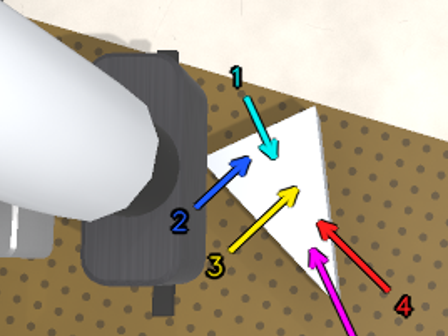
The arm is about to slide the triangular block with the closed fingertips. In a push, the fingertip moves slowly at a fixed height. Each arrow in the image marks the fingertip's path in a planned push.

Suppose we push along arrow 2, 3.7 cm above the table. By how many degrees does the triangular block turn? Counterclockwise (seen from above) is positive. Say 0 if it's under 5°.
-28
